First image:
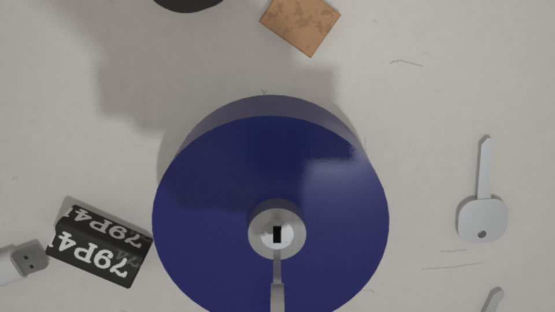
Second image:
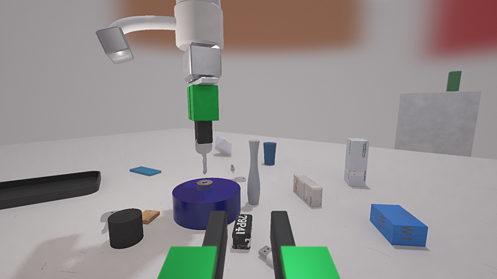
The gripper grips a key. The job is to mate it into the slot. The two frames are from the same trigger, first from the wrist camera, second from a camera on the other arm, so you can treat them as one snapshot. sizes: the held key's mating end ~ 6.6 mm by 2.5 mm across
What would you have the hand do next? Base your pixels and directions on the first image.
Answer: It's lined up and straight, so slide it straight in.
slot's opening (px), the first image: (277, 234)
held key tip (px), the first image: (277, 251)
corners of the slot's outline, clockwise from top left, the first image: (272, 225), (281, 225), (281, 243), (272, 243)
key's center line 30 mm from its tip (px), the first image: (277, 305)
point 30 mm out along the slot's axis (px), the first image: (276, 281)
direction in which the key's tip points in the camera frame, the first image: [0.00, -0.34, 0.94]
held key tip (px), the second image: (204, 174)
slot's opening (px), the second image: (204, 182)
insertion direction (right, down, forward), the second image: [-0.01, 0.99, 0.15]
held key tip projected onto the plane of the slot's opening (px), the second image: (204, 182)
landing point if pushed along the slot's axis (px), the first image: (277, 234)
